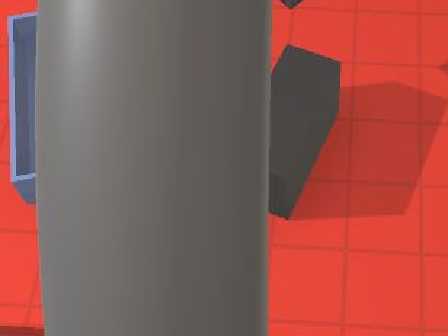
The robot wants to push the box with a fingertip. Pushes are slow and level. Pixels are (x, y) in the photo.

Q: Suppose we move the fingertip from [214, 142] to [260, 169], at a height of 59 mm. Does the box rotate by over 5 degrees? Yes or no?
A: Yes
